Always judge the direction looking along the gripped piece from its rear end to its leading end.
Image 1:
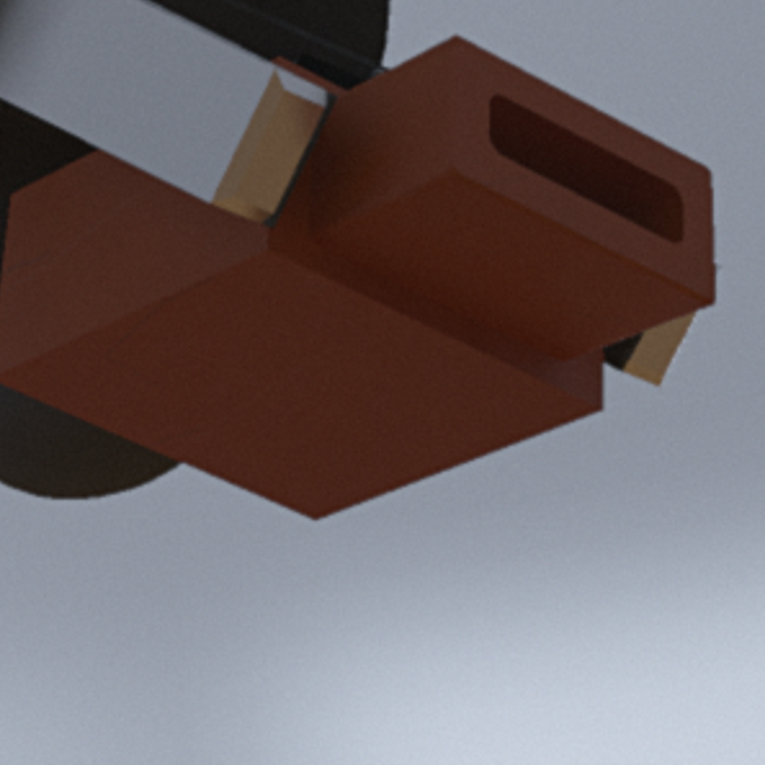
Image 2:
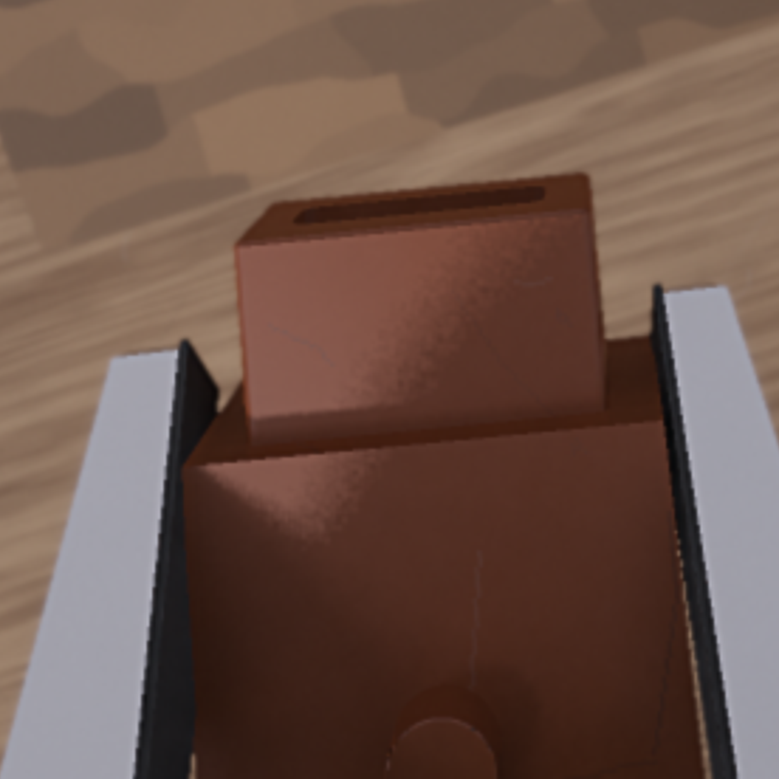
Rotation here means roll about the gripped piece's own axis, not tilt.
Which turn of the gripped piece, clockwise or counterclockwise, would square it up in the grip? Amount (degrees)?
Clockwise, 3.5°
